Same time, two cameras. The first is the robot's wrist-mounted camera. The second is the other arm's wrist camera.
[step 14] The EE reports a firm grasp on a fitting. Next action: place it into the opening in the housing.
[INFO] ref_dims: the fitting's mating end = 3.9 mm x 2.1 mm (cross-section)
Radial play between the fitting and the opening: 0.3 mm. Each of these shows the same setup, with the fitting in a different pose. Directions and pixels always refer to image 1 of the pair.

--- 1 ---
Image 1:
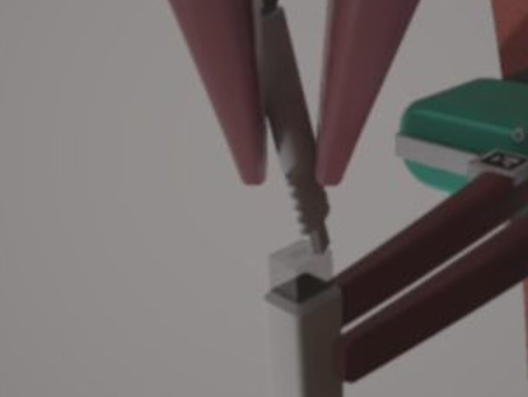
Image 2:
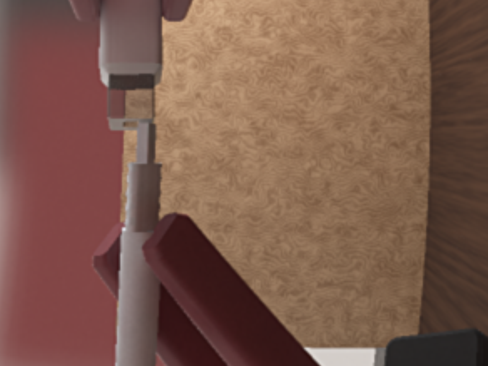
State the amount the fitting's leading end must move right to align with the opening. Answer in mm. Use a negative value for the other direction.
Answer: -4.1
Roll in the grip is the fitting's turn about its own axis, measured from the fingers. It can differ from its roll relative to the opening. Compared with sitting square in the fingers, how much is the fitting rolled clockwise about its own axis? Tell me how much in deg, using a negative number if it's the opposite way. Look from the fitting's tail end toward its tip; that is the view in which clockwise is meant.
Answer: 24
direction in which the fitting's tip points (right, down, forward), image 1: [0.22, 0.88, 0.43]
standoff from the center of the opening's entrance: 0.5 mm

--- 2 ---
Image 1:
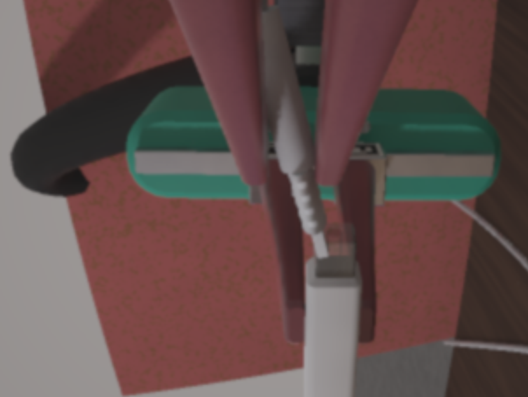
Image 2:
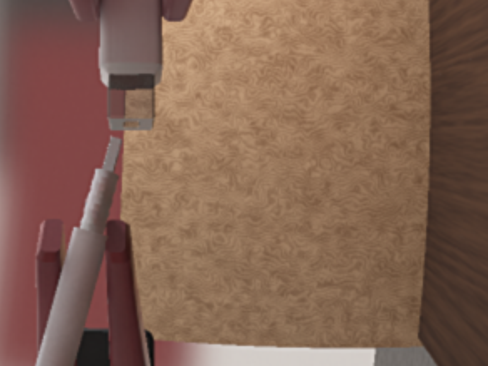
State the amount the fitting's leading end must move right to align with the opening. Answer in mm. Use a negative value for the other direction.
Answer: 2.2
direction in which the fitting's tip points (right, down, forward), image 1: [0.24, 0.91, 0.34]
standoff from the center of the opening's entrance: 0.5 mm
